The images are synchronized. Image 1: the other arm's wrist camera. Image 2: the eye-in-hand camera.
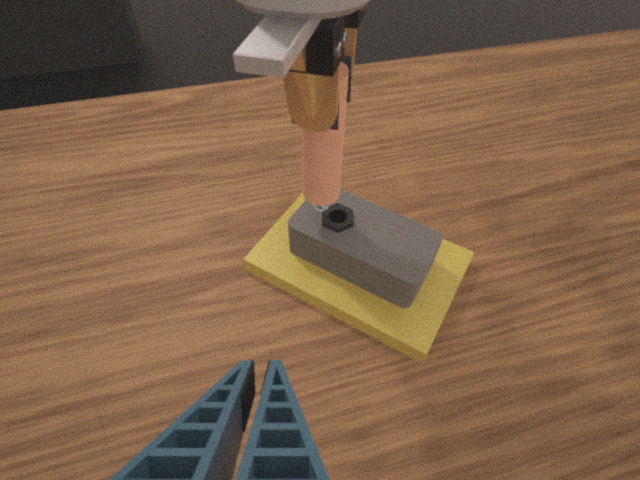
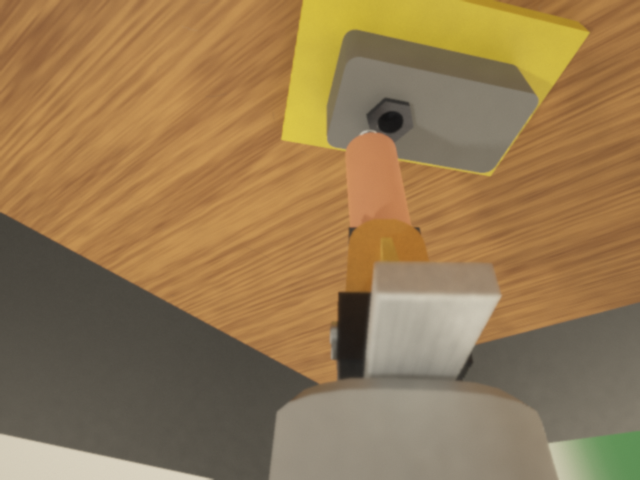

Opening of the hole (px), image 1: (337, 215)
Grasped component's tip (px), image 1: (320, 205)
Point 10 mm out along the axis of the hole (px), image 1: (338, 204)
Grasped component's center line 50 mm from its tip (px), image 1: (322, 137)
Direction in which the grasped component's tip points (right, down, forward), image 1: [-0.03, 0.61, 0.79]
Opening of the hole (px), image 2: (390, 122)
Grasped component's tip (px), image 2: (368, 138)
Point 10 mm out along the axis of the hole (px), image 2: (393, 135)
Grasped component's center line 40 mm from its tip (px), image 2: (376, 201)
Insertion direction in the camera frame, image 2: [0.00, -0.76, 0.65]
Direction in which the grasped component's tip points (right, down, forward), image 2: [0.00, -0.76, 0.65]
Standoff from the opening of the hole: 8 mm
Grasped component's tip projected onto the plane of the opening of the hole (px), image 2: (367, 128)
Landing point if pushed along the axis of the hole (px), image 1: (320, 214)
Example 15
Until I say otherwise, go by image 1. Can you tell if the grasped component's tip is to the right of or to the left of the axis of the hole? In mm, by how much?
Left, 11 mm
